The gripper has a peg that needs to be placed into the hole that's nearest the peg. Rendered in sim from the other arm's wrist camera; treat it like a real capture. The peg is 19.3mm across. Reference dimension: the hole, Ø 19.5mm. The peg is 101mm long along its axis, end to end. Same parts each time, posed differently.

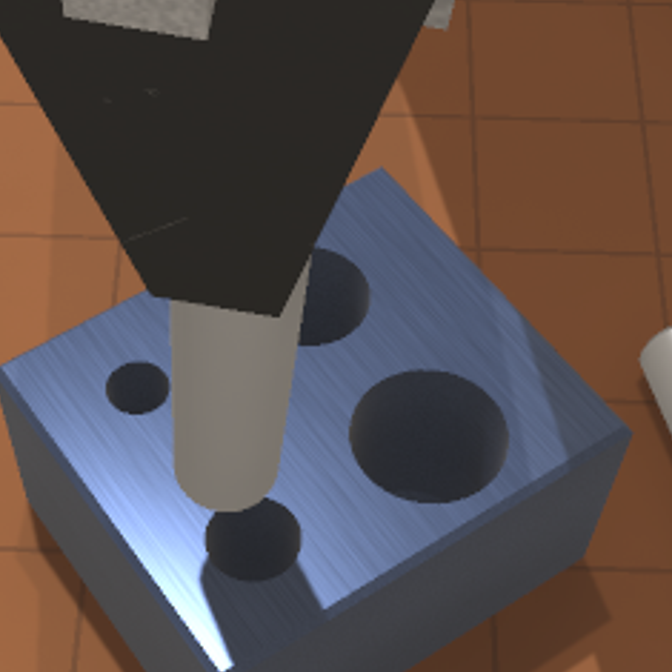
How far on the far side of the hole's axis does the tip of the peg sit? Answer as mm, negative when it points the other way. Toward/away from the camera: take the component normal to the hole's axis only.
1.0
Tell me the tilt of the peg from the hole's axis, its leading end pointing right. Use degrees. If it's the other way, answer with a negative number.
-3

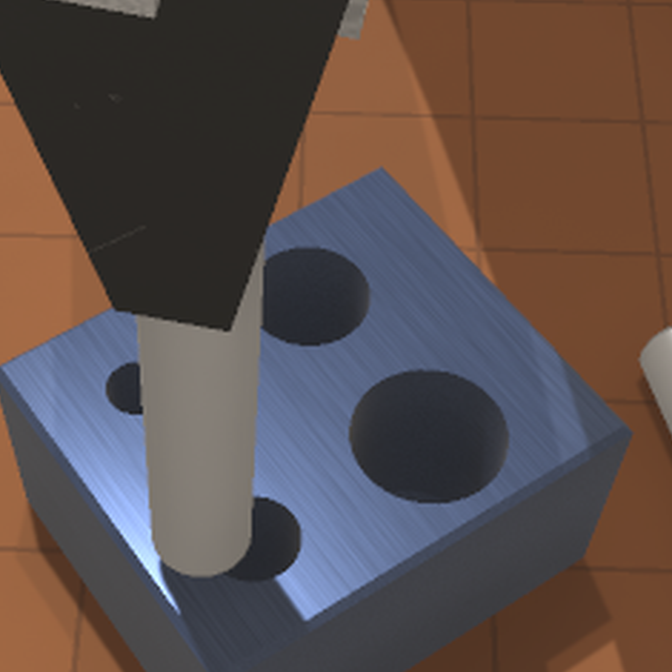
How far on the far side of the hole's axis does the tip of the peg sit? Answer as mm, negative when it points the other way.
-2.7
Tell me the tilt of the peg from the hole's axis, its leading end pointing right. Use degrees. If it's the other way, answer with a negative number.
-2

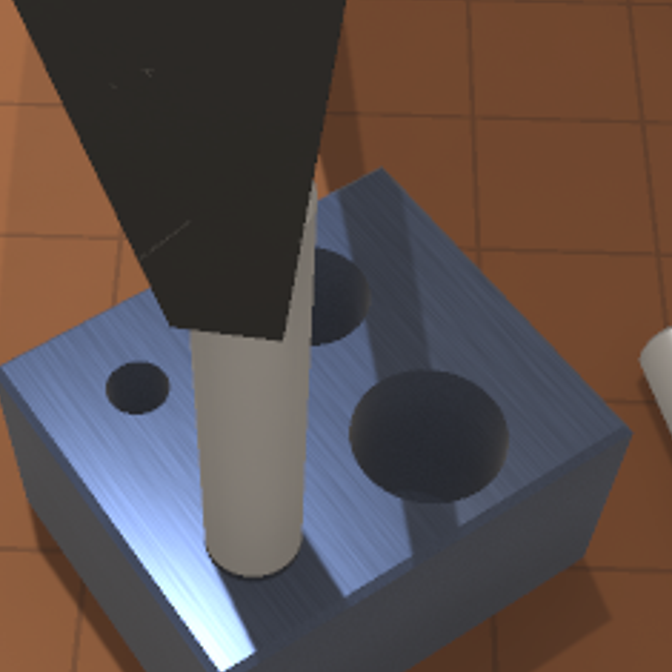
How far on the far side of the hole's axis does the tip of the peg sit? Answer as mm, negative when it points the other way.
0.0
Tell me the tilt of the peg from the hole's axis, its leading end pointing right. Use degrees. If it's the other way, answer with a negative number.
0

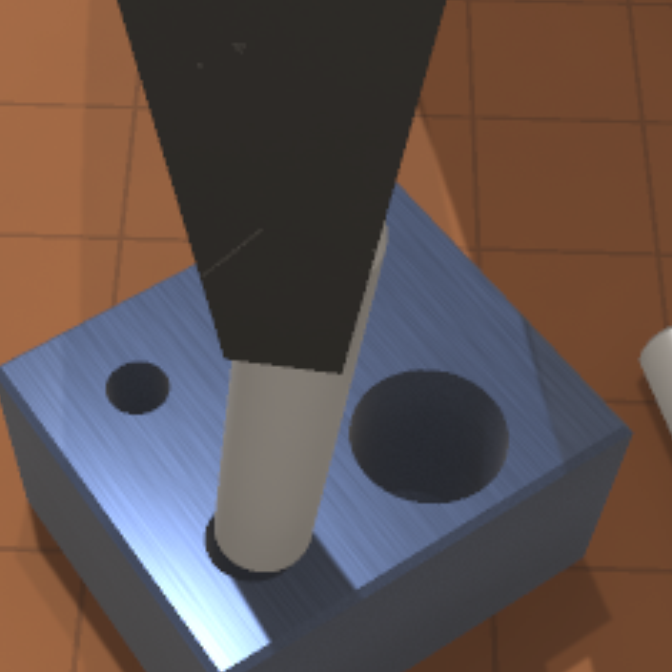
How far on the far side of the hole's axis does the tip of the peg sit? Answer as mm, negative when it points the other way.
-0.1
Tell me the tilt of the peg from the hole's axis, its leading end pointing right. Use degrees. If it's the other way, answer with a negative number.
-4

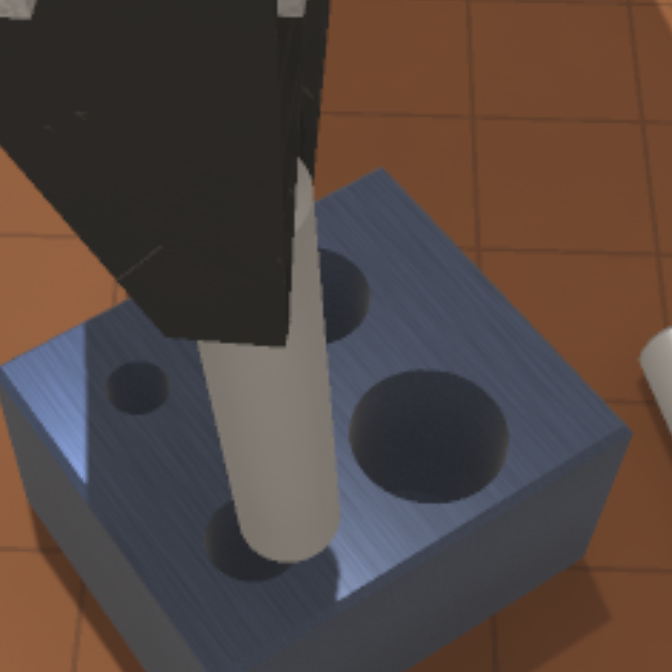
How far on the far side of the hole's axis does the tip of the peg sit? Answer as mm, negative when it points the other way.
-2.4
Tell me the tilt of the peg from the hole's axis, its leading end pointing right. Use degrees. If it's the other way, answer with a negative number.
5

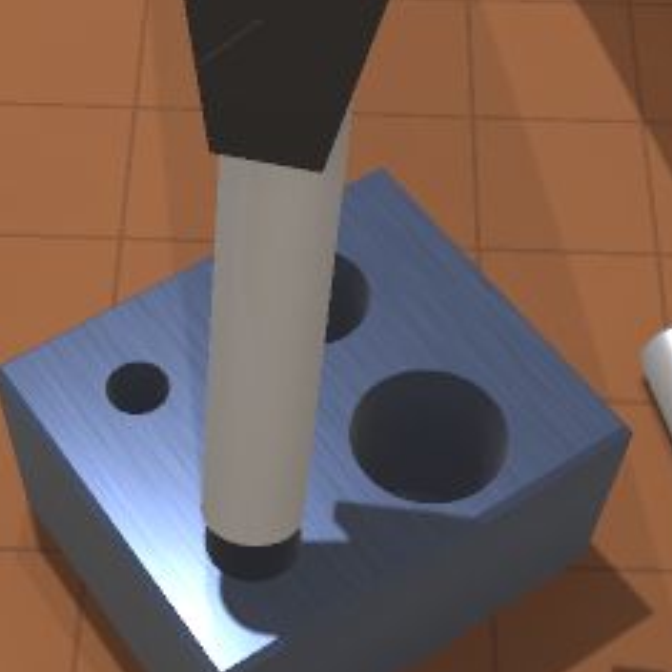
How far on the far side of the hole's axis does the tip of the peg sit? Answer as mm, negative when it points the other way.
-5.2
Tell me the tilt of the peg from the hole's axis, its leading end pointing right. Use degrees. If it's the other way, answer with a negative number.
-4

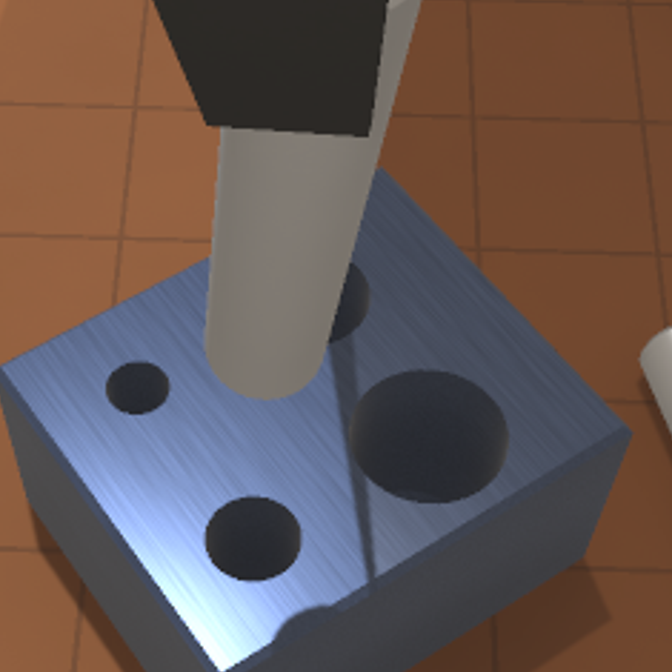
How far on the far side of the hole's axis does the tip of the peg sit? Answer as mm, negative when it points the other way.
-0.7
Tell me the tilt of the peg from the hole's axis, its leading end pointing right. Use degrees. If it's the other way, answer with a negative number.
-4

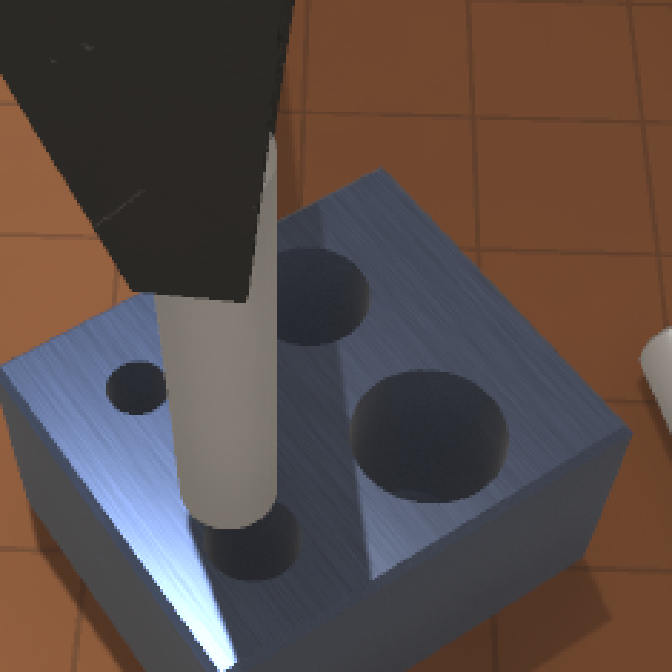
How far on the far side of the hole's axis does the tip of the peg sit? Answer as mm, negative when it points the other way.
7.5
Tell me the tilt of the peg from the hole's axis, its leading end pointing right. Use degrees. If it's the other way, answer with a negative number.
1
